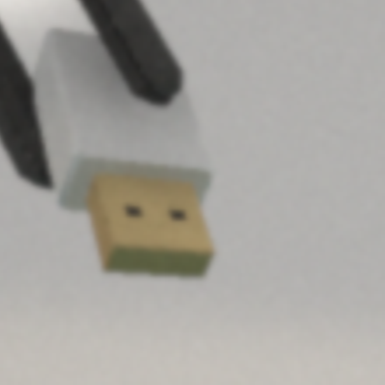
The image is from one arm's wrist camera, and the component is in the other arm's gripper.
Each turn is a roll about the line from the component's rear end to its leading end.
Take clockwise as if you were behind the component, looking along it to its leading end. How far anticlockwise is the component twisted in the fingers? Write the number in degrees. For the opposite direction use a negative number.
-32
